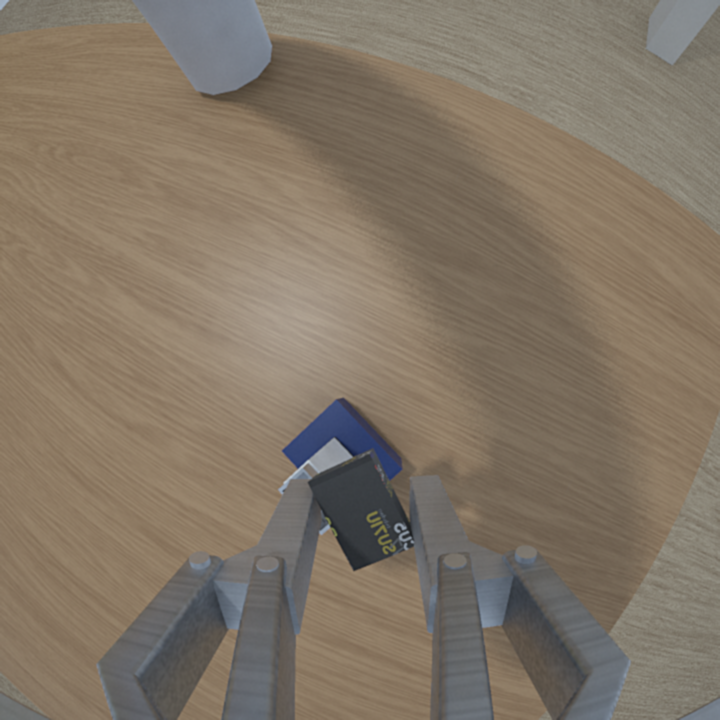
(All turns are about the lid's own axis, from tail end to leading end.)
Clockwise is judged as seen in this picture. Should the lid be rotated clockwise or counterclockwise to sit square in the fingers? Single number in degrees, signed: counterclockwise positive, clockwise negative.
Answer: -24.3

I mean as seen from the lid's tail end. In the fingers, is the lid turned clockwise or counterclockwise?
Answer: counterclockwise
